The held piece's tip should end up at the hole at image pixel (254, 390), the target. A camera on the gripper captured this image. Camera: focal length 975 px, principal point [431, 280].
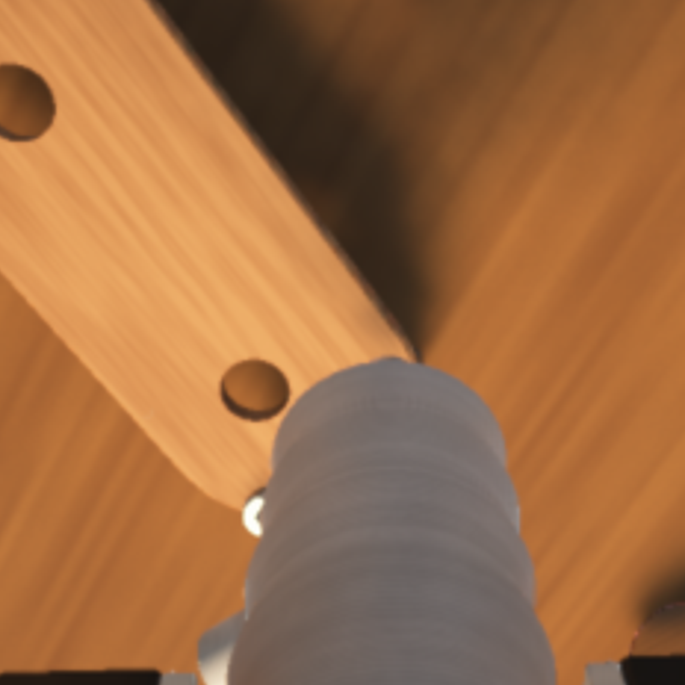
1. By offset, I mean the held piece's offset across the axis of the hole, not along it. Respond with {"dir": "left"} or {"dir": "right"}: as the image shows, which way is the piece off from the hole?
{"dir": "right"}
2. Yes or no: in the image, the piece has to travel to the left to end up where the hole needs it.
Yes
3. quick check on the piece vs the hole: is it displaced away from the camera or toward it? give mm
toward the camera, 6.2 mm
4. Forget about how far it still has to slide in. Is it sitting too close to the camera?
Yes
